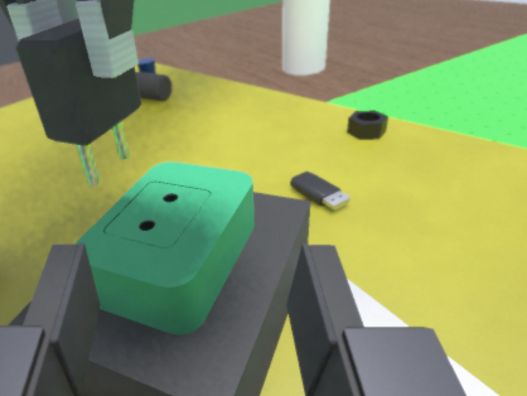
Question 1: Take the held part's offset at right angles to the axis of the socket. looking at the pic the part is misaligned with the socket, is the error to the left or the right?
to the left

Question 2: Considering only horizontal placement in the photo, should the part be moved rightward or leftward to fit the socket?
It should be moved rightward.
